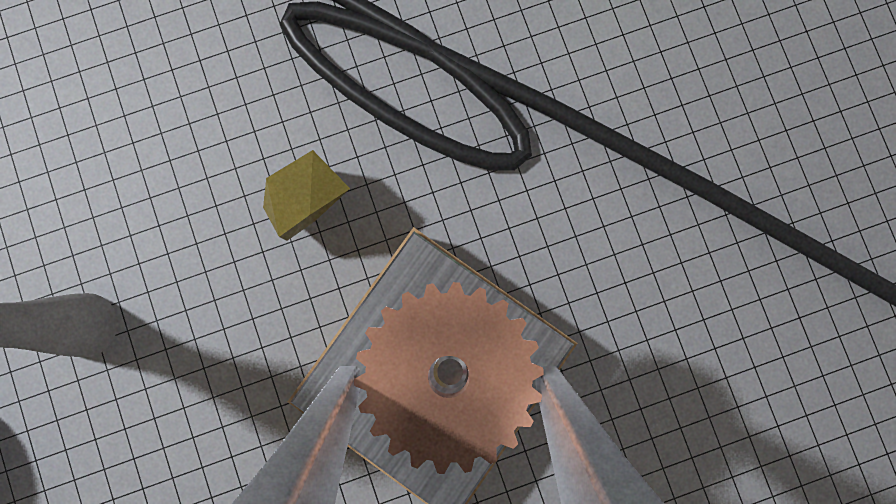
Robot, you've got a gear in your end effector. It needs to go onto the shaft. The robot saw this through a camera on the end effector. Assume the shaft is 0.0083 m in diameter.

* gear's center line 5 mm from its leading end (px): (448, 375)
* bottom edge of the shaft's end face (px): (450, 384)
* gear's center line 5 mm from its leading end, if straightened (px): (448, 375)
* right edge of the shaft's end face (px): (463, 371)
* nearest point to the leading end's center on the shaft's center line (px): (450, 374)
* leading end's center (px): (448, 373)
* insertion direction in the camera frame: [0.00, 0.10, 0.99]
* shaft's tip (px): (450, 371)
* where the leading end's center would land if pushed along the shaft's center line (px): (448, 371)
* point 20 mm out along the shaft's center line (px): (450, 378)
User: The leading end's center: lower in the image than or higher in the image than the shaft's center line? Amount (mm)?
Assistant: 0.1 mm higher
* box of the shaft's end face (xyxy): [437, 358, 463, 384]
